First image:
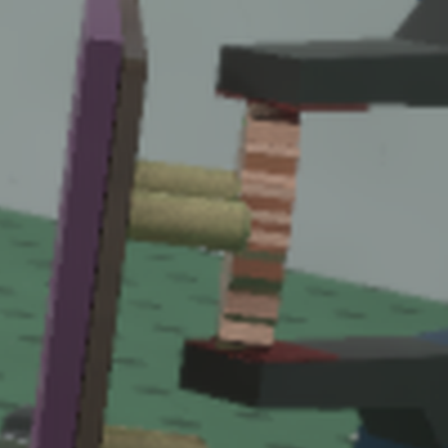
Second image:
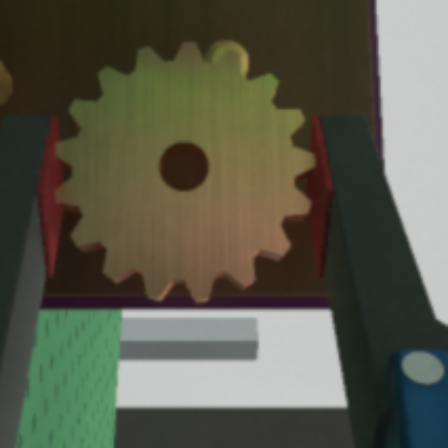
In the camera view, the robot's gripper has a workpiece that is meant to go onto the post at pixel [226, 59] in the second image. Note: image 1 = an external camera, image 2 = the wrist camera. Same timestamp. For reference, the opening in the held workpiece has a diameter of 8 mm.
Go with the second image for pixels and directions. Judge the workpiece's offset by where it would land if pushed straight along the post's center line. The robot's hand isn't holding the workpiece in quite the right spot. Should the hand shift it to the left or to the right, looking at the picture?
It should shift it to the right.
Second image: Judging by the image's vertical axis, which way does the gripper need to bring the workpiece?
Up
